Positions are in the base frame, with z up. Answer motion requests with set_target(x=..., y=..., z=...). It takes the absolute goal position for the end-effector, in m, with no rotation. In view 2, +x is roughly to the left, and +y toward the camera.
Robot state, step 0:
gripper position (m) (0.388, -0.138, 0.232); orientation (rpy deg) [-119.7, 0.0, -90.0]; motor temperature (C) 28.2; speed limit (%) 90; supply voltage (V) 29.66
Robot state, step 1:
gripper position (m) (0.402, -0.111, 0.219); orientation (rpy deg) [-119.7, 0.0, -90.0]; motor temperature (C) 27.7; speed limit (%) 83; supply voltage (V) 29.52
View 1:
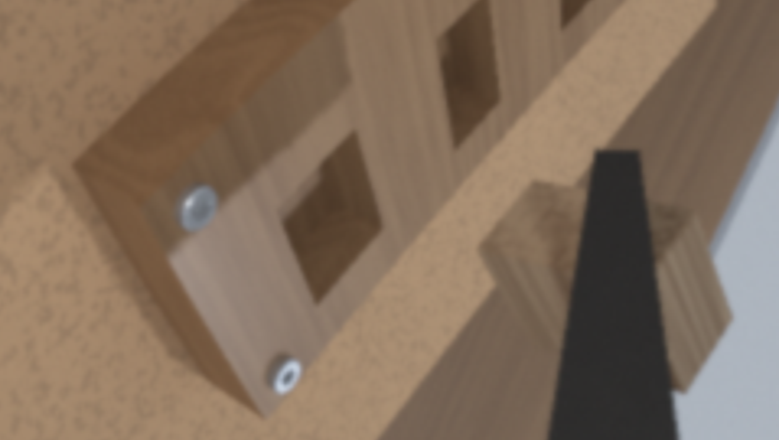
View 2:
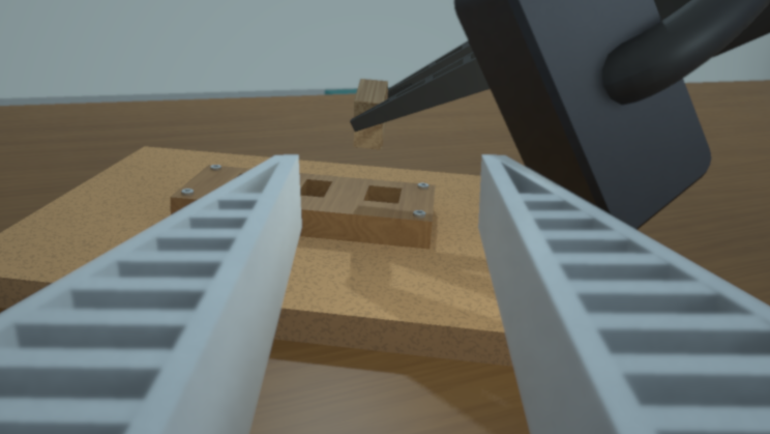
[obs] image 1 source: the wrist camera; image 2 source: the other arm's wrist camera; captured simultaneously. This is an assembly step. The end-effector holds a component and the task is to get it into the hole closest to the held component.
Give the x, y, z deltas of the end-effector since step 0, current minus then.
(0.014, 0.027, -0.013)
